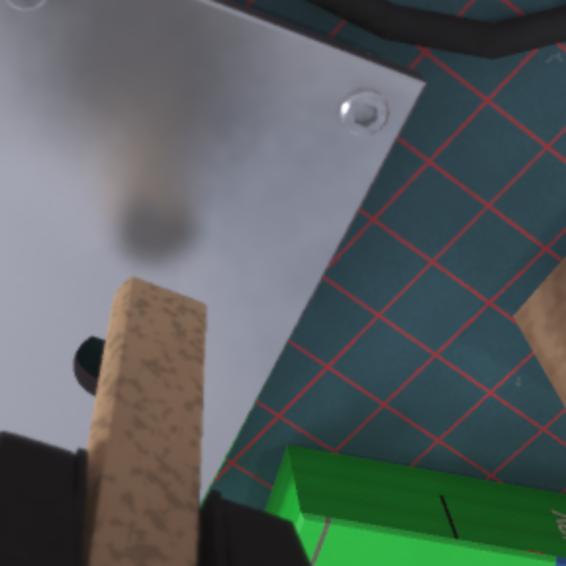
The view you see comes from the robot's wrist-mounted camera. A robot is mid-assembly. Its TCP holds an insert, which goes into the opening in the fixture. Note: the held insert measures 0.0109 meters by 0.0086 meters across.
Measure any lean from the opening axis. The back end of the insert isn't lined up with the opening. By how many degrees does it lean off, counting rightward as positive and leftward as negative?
-5°
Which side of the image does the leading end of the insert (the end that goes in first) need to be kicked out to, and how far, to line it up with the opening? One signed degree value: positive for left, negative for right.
5°
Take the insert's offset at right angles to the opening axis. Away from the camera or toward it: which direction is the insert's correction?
Away from the camera.
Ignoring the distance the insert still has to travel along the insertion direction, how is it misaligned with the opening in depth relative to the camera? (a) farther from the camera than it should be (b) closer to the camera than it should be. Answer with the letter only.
b
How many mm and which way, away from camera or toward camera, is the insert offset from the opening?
14.7 mm toward the camera.
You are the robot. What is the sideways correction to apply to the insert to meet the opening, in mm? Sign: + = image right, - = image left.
-5.3 mm
